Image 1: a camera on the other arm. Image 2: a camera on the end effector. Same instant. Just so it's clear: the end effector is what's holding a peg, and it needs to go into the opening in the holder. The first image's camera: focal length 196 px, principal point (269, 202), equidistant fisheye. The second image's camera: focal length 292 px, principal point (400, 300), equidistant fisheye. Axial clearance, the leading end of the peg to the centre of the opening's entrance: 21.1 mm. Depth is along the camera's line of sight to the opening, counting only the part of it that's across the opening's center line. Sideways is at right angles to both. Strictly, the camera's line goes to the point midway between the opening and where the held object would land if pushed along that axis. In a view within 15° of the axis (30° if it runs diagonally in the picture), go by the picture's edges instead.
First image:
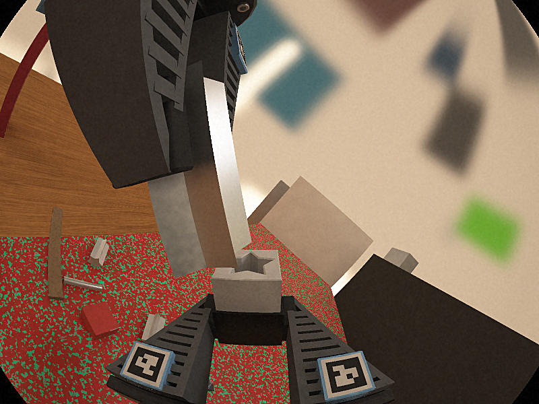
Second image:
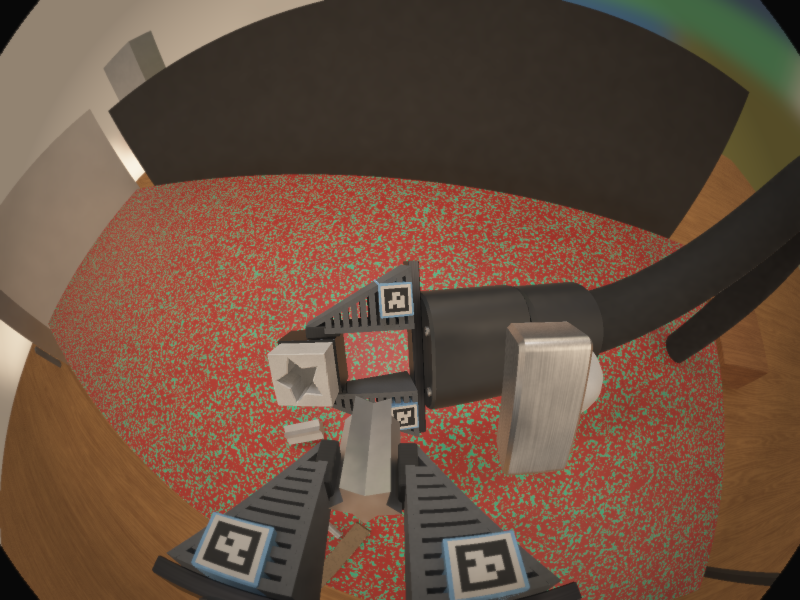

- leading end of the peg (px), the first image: (209, 255)
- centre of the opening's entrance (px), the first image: (248, 262)
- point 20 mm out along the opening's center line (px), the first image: (247, 220)
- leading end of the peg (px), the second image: (372, 415)
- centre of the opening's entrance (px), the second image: (299, 381)
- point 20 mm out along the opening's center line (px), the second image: (285, 400)
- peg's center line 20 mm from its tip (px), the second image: (369, 451)
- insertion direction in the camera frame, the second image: [-0.01, -0.16, 0.99]
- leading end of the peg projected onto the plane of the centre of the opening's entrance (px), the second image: (376, 391)
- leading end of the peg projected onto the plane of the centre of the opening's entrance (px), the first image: (218, 317)
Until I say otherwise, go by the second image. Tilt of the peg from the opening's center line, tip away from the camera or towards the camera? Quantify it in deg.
9° towards
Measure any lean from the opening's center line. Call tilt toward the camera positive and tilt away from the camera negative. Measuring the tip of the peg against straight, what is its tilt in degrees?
+9°
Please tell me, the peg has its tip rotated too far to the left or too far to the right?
Too far to the left.
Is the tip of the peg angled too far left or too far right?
Too far left
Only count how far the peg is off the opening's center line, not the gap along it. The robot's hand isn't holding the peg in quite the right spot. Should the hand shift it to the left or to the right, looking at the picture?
It should shift it to the left.
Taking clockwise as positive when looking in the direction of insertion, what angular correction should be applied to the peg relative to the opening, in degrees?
10°
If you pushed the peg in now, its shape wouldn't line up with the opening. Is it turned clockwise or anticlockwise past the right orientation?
It's turned anticlockwise past it.
